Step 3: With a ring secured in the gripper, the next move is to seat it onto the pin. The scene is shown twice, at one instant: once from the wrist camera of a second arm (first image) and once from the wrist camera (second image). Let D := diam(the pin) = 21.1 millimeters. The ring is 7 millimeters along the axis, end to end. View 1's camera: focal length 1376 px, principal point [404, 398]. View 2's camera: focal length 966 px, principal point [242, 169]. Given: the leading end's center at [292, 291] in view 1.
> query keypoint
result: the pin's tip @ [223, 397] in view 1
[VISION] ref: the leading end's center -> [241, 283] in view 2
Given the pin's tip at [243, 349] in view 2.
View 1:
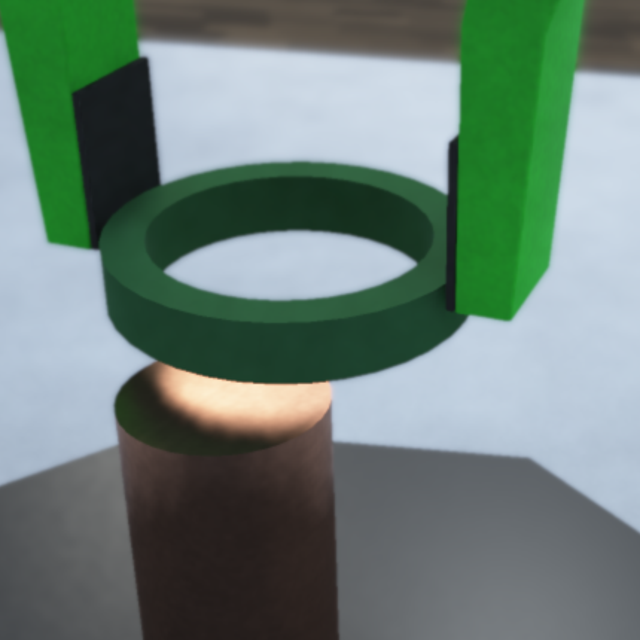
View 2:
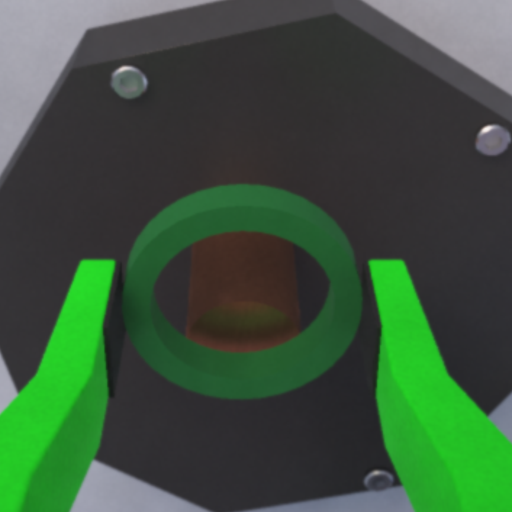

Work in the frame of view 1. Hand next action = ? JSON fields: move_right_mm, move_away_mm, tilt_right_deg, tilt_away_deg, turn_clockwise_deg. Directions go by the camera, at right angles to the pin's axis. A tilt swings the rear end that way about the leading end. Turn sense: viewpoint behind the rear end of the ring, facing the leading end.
{"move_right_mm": -7.6, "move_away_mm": -15.1, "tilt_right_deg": 0, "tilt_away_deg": 1, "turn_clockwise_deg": 0}
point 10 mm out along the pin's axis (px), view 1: [216, 305]
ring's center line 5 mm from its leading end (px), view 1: [290, 248]
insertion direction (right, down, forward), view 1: [0.00, 0.86, 0.51]
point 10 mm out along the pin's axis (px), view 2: [244, 386]
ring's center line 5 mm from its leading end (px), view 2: [242, 301]
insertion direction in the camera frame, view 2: [-0.01, -0.48, 0.88]
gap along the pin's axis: 3.6 mm
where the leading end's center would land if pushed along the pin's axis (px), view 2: [241, 271]
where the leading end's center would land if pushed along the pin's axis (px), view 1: [293, 321]
